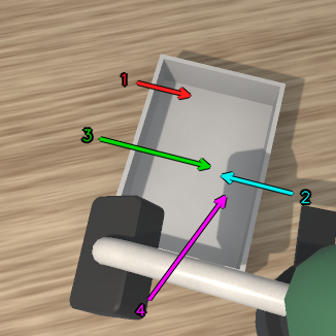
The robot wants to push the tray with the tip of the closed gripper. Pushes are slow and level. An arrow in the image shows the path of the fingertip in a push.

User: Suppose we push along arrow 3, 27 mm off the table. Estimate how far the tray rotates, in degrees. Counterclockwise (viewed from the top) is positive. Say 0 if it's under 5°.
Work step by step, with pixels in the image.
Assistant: The push goes from (100, 139) to (208, 166).
In the image, it goes mostly right.
The center of mass is at (197, 167). Projected to the push's height, it's at (198, 163).
The push's line passes through the center of mass.
Pushing right, through the center of mass, slides it with almost no turn.
Answer: 0
